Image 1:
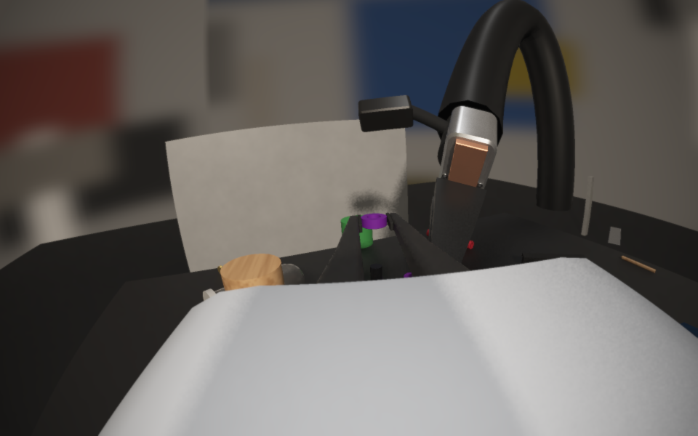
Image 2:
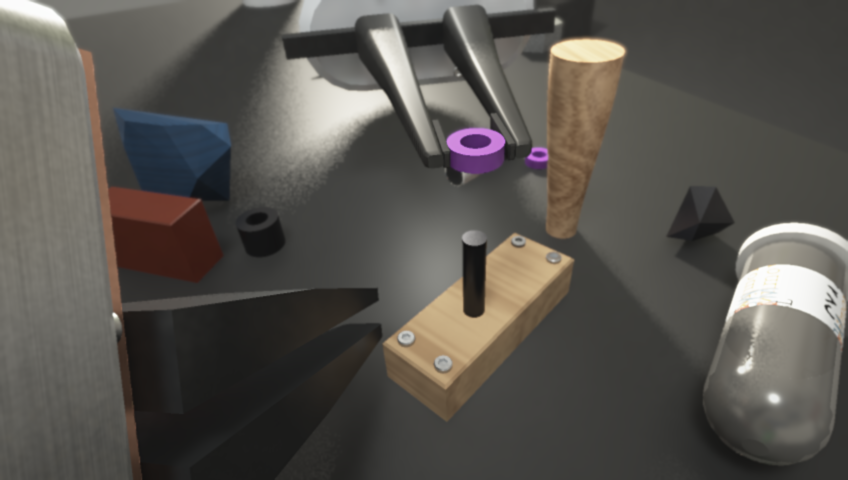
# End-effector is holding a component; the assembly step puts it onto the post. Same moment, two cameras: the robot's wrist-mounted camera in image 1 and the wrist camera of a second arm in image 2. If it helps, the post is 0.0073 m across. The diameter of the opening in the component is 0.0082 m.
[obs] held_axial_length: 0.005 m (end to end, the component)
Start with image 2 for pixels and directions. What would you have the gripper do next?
It's lined up and straight, so slide it straight on.
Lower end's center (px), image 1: [374, 225]
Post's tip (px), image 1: [375, 266]
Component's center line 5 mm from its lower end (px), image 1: [373, 217]
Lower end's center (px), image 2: [475, 159]
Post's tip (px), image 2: [474, 237]
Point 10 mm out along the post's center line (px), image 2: [474, 210]
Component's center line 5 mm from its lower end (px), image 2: [475, 142]
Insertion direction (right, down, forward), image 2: [0.06, 0.78, 0.62]
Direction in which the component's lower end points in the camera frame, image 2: [0.06, 0.78, 0.63]
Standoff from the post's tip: 26.0 mm
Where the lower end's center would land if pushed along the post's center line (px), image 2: [474, 237]
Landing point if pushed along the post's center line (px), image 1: [375, 266]
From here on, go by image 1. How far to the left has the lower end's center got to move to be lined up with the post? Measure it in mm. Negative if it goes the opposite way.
0.0
